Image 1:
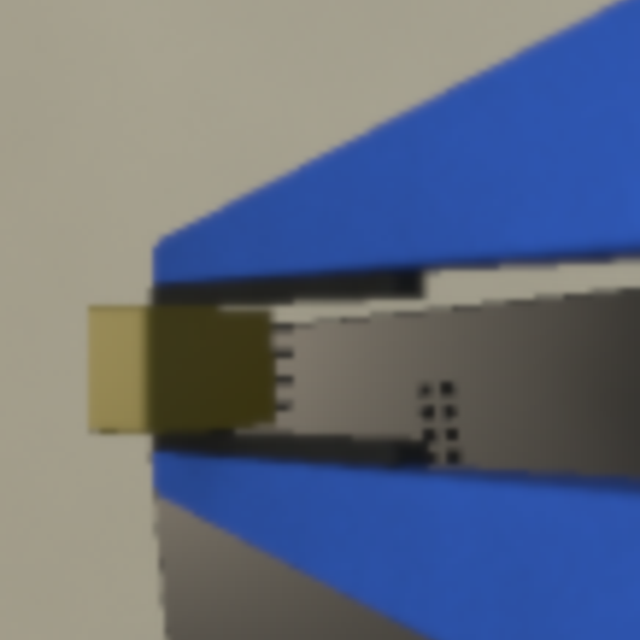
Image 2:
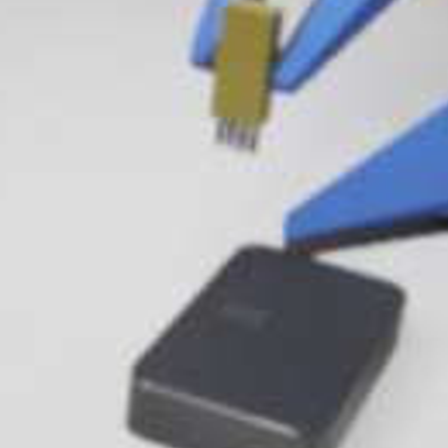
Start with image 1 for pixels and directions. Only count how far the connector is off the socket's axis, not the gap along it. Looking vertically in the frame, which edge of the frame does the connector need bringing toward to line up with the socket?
The bottom edge
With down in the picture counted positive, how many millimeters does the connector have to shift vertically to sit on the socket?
6.8 mm
